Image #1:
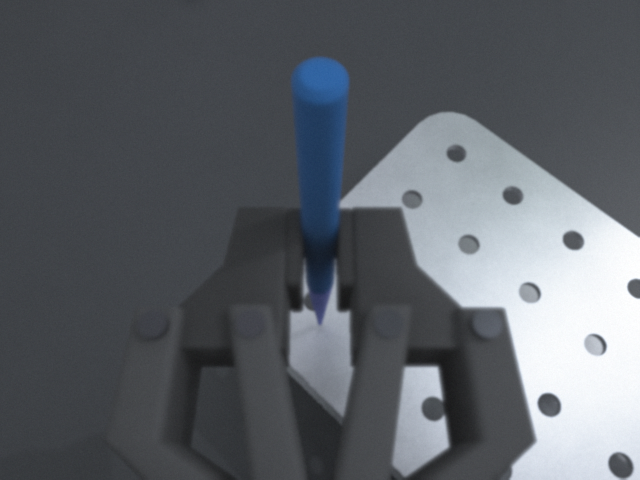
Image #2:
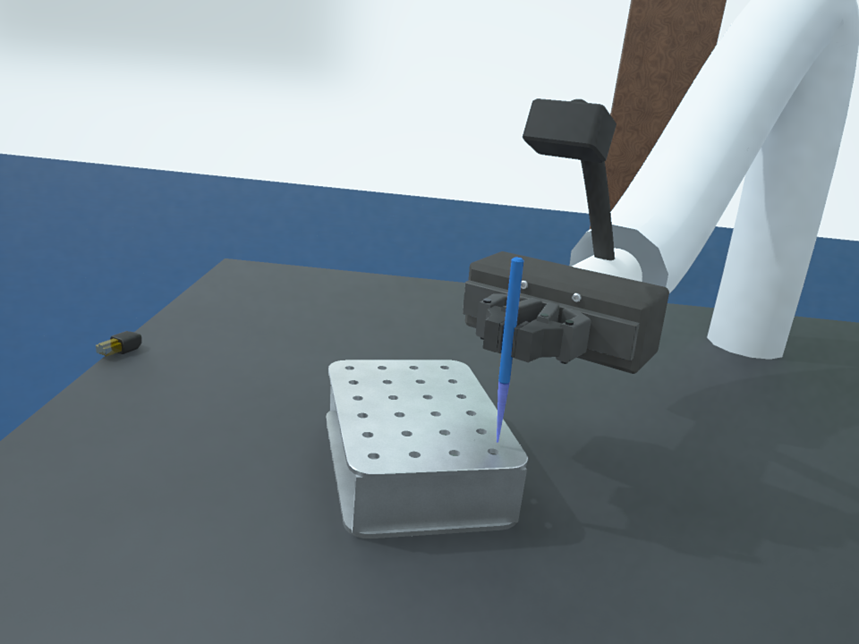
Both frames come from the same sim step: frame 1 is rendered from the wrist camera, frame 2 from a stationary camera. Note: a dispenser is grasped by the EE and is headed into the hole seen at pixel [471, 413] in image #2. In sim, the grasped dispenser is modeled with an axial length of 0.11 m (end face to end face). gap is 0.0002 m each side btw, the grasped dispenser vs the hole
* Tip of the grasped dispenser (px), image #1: [320, 323]
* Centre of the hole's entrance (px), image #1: [433, 408]
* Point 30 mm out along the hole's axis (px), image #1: [455, 398]
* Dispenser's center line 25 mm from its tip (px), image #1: [320, 298]
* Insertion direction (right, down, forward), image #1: [0.02, 0.36, 0.93]
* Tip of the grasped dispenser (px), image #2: [497, 441]
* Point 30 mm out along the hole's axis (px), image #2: [476, 369]
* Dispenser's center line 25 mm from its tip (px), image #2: [501, 403]
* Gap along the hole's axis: 2.4 mm
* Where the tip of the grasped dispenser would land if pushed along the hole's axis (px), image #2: [496, 445]
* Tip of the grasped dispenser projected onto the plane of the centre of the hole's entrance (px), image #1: [320, 325]

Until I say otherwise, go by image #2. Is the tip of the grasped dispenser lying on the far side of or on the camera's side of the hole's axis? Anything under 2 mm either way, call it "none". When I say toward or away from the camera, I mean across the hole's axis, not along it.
Camera's side

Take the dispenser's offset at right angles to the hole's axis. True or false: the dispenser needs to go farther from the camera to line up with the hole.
True

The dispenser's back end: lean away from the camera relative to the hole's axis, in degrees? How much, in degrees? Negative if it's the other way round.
-0.9

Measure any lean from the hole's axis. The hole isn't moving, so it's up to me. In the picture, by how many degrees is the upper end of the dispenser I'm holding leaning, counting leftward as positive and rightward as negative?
1.9°

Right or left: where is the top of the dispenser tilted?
left

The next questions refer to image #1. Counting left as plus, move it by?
-31.6 mm
